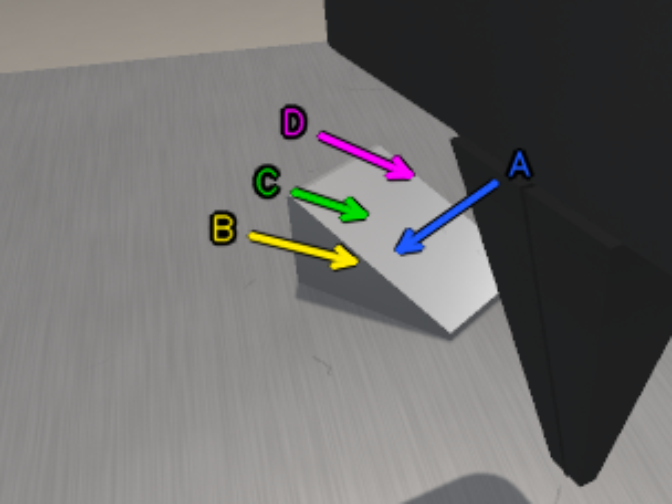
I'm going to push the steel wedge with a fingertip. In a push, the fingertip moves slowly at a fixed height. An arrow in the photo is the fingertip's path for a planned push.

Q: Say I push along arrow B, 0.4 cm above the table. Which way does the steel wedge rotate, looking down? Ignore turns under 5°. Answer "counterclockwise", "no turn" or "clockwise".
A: counterclockwise
